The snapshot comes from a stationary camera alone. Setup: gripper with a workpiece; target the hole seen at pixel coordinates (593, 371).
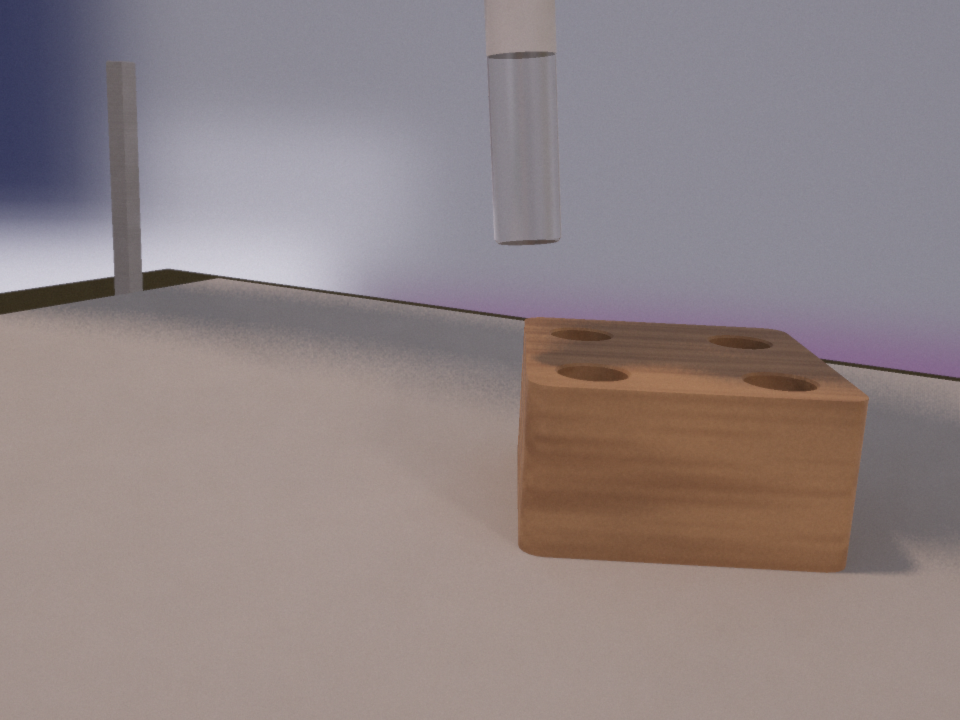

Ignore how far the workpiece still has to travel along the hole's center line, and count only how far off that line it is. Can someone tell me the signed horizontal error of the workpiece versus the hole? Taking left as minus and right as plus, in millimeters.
-16.3 mm
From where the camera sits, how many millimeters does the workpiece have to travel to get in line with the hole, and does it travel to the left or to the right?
16.3 mm, to the right
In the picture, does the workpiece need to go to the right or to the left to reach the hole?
It needs to go to the right.
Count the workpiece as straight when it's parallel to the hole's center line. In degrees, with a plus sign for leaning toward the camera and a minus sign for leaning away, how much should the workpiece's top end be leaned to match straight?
+2°
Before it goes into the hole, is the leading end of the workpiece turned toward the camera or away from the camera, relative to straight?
toward
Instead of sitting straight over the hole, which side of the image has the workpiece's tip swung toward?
Right
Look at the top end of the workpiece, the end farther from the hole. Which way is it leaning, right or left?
Left
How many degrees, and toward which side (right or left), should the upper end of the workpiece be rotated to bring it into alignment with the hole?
5° to the right
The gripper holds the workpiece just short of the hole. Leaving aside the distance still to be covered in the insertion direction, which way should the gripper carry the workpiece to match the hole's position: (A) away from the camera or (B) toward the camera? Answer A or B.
B
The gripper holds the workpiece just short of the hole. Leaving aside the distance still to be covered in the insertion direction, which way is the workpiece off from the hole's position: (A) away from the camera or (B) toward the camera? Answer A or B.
A
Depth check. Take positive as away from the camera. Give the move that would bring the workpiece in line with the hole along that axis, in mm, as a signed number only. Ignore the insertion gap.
-8.3
